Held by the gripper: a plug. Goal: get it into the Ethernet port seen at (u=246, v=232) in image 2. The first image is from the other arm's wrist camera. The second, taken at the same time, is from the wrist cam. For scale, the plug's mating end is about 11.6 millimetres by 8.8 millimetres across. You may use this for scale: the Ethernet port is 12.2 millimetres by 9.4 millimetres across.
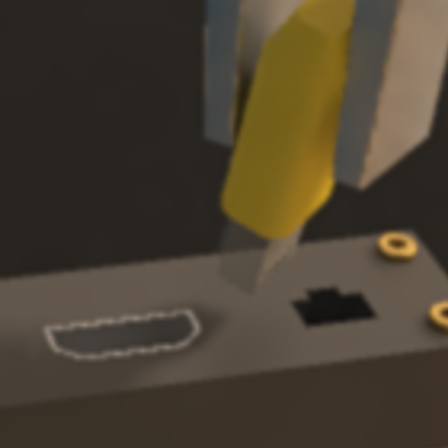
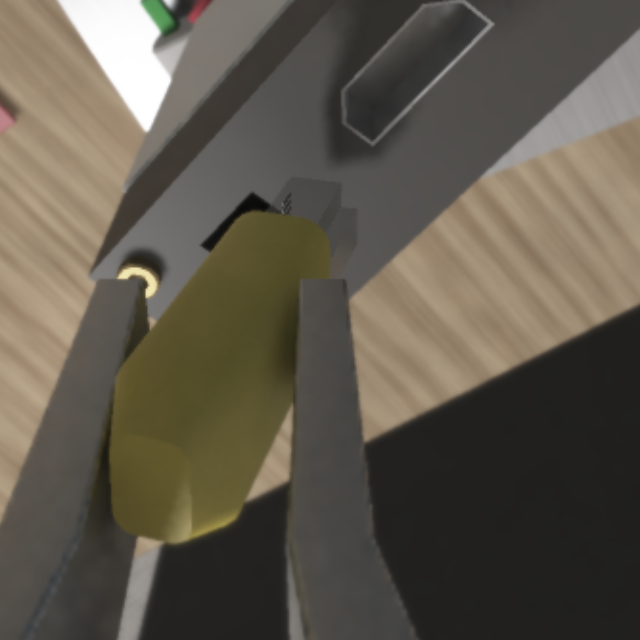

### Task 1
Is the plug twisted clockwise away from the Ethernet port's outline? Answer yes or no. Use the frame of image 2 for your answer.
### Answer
No
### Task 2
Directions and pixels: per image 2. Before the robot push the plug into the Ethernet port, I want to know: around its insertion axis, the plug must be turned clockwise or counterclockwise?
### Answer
Clockwise
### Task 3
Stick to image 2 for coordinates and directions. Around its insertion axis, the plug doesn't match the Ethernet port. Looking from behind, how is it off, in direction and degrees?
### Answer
Counter-clockwise by 39°
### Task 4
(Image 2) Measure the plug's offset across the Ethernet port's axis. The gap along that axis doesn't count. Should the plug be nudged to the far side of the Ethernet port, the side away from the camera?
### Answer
Yes
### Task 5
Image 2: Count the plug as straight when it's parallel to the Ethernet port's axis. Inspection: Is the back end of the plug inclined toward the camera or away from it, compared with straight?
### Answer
The back end is inclined 7° toward the camera.
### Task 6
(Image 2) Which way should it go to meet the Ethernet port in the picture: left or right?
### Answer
Left
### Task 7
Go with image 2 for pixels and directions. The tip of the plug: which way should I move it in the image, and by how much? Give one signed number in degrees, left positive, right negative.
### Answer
12°
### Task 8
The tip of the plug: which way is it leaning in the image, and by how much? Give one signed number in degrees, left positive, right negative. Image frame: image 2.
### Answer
-12°
